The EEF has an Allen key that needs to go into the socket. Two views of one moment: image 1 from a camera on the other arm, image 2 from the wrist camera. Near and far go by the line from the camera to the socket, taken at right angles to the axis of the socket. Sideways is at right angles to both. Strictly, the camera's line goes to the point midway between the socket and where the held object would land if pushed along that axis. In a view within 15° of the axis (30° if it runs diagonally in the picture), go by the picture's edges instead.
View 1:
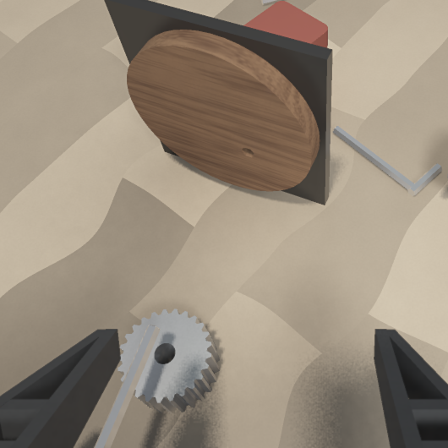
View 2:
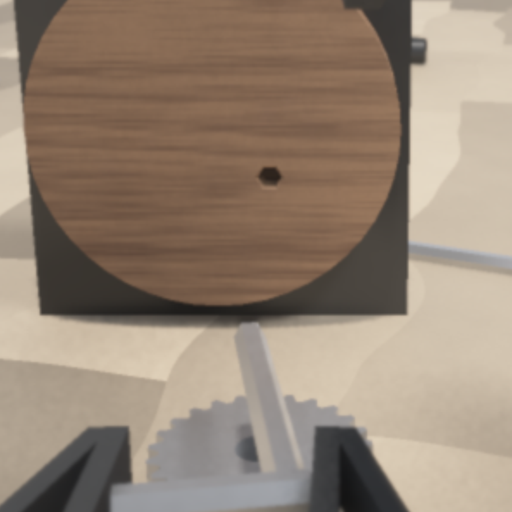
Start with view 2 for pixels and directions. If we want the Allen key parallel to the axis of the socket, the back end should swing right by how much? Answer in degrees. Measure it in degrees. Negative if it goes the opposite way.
-8

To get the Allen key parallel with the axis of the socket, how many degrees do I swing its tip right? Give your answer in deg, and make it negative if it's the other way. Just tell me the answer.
8

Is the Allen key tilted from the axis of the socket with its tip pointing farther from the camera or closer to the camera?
farther

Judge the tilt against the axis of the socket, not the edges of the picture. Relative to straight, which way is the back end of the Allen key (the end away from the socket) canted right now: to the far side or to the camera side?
Camera side

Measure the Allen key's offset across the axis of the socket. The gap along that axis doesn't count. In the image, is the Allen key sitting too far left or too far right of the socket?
Right

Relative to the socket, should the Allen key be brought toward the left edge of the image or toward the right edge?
It should be brought toward the left edge.

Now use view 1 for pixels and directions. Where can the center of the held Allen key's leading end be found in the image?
(154, 327)

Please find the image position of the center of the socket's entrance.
(247, 152)

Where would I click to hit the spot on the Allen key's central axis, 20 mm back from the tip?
(126, 390)

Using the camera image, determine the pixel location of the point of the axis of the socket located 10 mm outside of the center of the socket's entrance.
(236, 172)

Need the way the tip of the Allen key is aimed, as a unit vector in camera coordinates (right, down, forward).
[0.21, -0.76, 0.62]

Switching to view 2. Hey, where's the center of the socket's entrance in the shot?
(269, 177)

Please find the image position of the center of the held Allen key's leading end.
(249, 335)

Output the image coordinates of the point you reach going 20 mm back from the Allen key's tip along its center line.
(262, 388)

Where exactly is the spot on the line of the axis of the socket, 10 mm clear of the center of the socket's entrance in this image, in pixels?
(265, 193)

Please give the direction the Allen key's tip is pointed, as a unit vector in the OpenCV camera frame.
[-0.17, -0.16, 0.97]

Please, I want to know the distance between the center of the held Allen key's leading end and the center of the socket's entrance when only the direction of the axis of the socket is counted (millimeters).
73

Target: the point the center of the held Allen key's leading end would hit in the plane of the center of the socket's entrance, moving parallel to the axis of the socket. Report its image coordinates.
(281, 178)

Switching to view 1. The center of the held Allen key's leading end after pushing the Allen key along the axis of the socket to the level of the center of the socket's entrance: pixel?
(253, 154)
